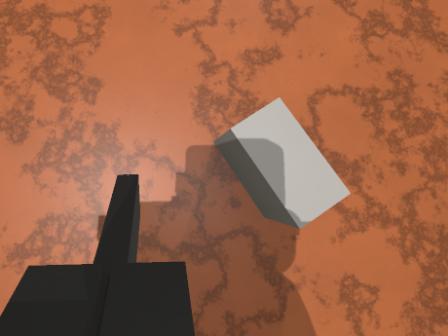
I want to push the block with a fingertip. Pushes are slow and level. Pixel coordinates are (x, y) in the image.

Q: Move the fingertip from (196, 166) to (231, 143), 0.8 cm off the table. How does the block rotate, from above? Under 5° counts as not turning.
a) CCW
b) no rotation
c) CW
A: c
